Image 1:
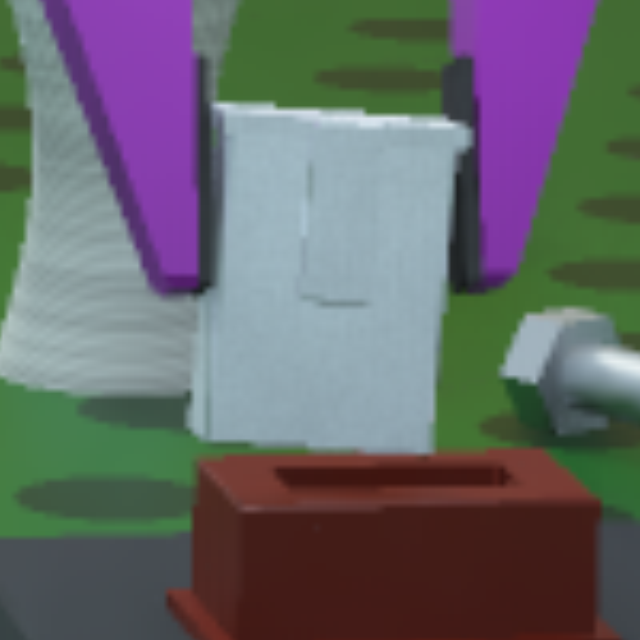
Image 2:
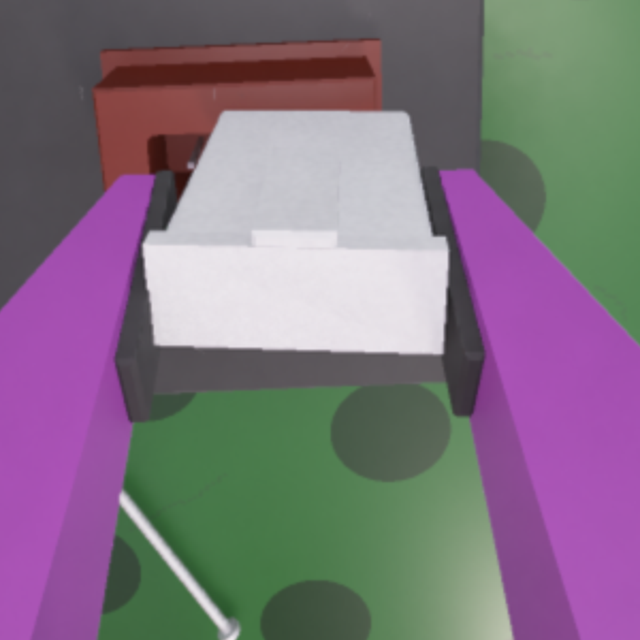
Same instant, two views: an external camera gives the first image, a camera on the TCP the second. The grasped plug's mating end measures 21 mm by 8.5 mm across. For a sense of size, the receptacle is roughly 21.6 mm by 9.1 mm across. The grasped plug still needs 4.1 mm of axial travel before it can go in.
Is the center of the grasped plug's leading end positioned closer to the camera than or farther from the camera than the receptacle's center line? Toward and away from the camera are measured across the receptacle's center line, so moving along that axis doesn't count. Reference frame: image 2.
Closer
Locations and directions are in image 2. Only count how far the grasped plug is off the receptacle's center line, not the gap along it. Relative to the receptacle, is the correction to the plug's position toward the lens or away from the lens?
Away from the lens
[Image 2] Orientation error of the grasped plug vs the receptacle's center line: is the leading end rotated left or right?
Right
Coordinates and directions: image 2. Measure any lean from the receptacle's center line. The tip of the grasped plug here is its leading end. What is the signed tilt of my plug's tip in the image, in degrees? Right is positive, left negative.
4°
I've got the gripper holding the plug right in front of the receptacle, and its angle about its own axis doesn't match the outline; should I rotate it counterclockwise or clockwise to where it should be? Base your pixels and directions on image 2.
Rotate it 2° counterclockwise.
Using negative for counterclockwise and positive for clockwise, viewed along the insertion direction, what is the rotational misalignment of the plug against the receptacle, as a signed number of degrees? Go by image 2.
+2°
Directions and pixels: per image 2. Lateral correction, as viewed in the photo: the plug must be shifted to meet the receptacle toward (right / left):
Left
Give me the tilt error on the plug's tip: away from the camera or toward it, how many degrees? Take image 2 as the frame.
Toward the camera, 5°
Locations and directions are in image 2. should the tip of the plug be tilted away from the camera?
yes
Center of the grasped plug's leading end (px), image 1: (309, 443)
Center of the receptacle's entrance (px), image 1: (396, 476)
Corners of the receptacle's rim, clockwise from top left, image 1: (269, 468), (499, 462), (523, 484), (290, 490)
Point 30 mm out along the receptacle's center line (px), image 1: (405, 153)
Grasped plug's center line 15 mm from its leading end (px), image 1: (323, 279)
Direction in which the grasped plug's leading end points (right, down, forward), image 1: [-0.09, 0.99, 0.09]
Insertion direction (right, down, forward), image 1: [-0.04, 0.98, 0.19]
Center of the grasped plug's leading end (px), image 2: (314, 145)
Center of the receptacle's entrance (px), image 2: (239, 167)
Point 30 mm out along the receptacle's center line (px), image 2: (213, 295)
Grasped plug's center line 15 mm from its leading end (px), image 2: (306, 207)
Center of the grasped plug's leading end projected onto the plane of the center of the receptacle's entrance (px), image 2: (313, 134)
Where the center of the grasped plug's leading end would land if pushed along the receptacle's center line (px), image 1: (308, 488)
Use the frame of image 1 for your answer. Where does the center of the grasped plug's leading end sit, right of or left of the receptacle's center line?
Left
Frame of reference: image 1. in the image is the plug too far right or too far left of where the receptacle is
too far left
